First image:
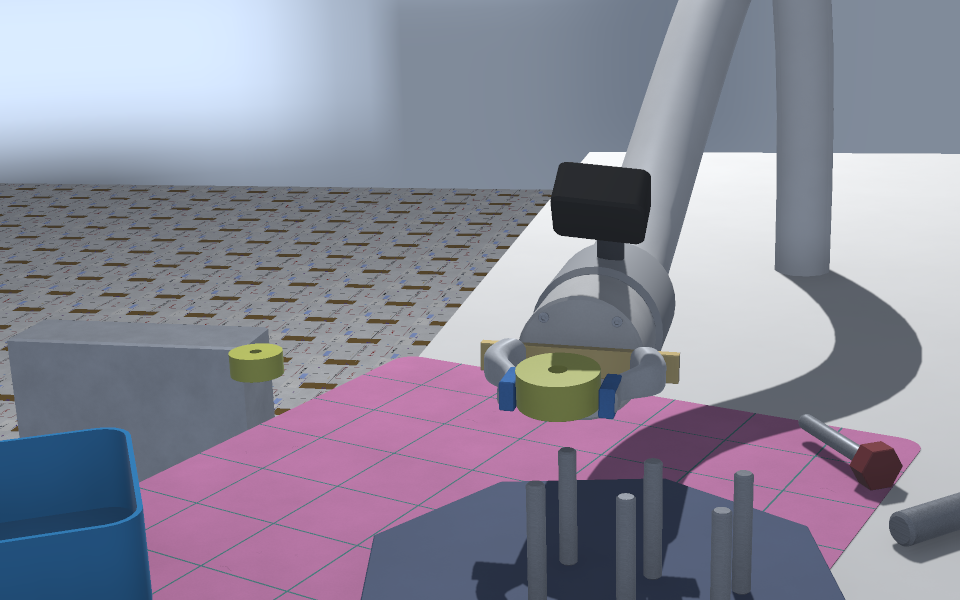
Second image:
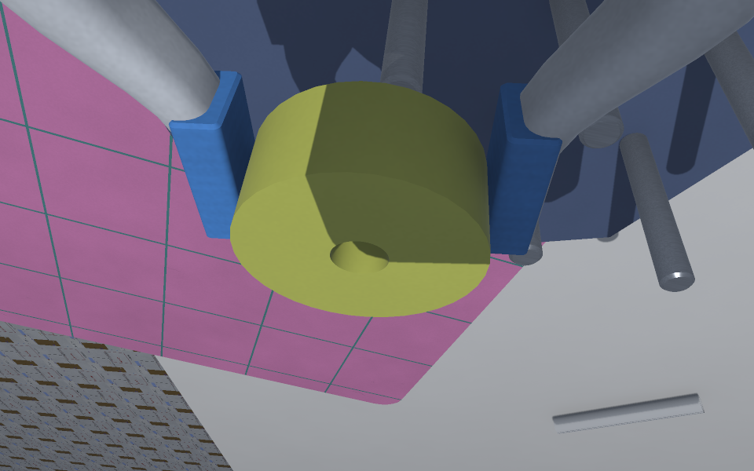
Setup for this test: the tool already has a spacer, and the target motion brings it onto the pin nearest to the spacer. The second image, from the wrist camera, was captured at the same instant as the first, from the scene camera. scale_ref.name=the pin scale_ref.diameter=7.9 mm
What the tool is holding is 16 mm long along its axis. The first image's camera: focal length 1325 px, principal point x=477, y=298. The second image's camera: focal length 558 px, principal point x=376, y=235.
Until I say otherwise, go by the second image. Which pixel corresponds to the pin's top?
x=400, y=95

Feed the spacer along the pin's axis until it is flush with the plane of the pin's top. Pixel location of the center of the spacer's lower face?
x=380, y=93

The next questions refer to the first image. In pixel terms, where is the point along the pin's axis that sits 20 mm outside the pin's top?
x=566, y=405

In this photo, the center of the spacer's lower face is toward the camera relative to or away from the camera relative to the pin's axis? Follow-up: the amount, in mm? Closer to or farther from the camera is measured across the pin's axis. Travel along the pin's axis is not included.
Away, 0.9 mm

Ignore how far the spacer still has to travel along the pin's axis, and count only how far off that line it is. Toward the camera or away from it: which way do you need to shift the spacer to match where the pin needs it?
Toward

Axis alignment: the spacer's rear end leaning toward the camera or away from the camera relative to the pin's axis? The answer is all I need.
Toward

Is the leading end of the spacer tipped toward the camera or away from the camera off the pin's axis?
Away

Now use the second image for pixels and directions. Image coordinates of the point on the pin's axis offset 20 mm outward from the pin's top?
x=391, y=172

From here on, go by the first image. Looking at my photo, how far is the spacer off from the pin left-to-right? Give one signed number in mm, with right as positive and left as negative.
-3.3 mm

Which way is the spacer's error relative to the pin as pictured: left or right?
Left

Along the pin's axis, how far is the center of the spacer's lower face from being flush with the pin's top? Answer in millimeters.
20.6 mm

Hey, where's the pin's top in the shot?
x=567, y=449

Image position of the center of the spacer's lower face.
x=558, y=403

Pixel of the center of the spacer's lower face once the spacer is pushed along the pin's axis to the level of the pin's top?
x=559, y=449

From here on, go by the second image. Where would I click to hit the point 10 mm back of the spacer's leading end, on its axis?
x=363, y=223

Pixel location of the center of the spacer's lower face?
x=369, y=172

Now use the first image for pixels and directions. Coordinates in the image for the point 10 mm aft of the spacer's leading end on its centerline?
x=558, y=382

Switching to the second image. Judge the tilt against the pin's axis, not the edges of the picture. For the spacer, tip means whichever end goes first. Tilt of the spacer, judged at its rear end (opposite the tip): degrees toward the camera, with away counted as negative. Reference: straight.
-5°

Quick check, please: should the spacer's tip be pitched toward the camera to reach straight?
No
